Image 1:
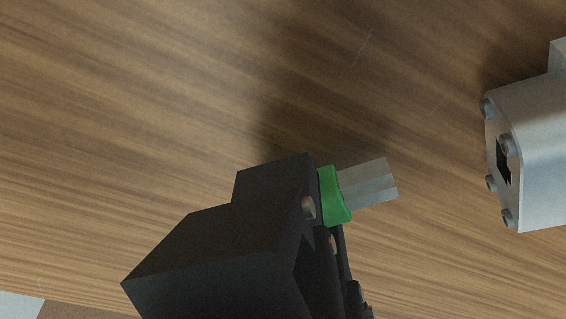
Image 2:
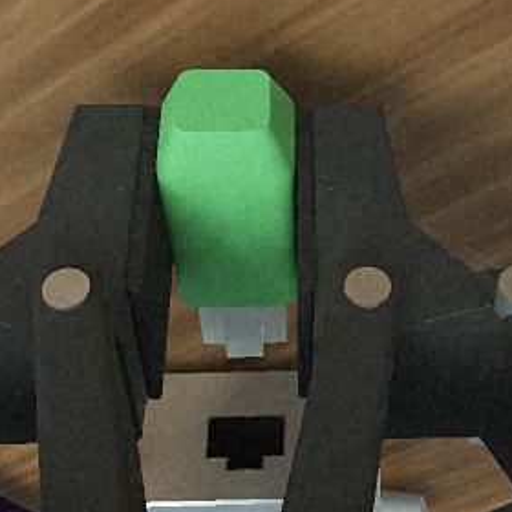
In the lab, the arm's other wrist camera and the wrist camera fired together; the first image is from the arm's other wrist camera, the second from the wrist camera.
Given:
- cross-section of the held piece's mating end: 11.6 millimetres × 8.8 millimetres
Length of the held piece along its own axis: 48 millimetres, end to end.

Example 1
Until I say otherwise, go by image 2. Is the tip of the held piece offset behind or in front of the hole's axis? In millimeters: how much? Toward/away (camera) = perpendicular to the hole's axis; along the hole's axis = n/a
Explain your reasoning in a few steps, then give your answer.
Image 2: tip at [246, 323], hole at [245, 436]
Image 1: tip at [392, 177], hole at [501, 161]
Let g be the gap along the axis, d the offset away from image 2's camera, and s the offset to the right in image 2
s ≈ 2.5 mm
In image 2 it looks 15.5 mm out along the axis: 0.5 g + 0.87 d - 0.01 s = 15.5
In image 1 it looks 27.2 mm out along the axis: 0.98 g + 0.14 d - 0.14 s = 27.2
Solving: g = 27.8 mm, d = 1.8 mm
Answer: 1.8 mm behind

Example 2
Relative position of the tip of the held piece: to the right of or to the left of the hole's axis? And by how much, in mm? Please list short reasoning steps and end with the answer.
Tip at [246, 323], hole at [245, 436]
Gap along the axis ≈ 27.8 mm
Pushed straight in, it lands at [259, 423]
Its miss has a component of 15.8 px to the right
Scale that way ≈ 6.29 px/mm
Offset = 15.8 / 6.29 = 2.5 mm
Answer: 2.5 mm right

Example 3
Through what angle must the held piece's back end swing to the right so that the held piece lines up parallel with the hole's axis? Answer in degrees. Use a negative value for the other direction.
-1

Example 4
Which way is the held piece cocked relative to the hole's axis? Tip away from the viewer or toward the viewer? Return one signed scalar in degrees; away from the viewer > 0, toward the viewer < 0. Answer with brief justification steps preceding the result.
Tip at [246, 323]
30 mm back along its center line: [233, 197]
If it were straight, that would be at [226, 181]
The difference has a component of 15.8 px toward the viewer
At about 6.1 px/mm, that's 15.8 / 6.1 = 2.6 mm
Its back end leans asin(2.6 / 30) = 5° that way, so its tip points away from the viewer
Answer: +5
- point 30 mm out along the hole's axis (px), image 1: [388, 189]
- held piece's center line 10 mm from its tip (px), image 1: [358, 187]
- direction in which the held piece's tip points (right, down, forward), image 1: [0.92, -0.31, -0.24]
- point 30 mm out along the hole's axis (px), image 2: [228, 328]
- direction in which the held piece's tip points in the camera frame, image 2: [-0.03, 0.61, 0.79]
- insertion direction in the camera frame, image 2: [0.01, 0.67, 0.74]
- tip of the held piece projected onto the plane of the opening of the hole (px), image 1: [498, 150]
